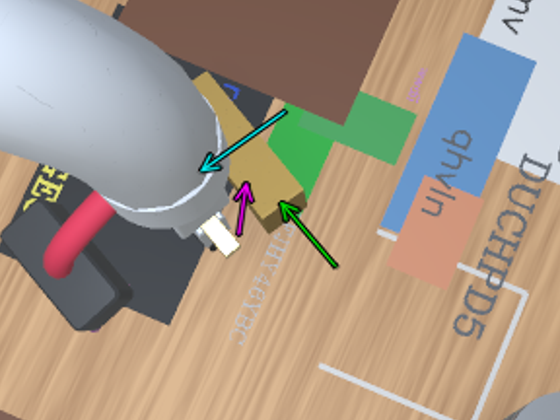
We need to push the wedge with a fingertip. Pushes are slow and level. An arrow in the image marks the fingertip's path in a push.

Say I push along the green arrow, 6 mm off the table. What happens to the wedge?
It slides along with almost no turn.
